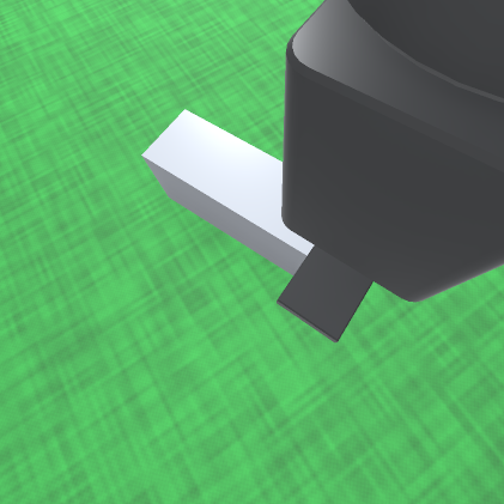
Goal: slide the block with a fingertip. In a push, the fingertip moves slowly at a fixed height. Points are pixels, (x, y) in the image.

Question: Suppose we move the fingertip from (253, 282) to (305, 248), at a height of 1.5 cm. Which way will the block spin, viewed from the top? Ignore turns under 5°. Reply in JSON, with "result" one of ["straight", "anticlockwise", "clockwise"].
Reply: {"result": "anticlockwise"}
